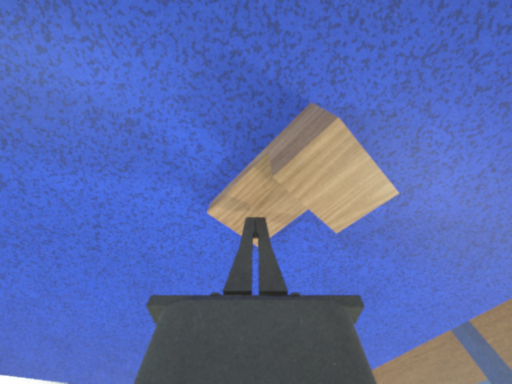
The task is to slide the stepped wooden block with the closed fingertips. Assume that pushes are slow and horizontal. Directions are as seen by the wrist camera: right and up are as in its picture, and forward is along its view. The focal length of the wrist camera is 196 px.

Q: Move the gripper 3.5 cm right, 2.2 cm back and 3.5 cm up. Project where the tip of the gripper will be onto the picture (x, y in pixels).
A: (308, 170)

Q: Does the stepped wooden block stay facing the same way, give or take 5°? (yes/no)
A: yes
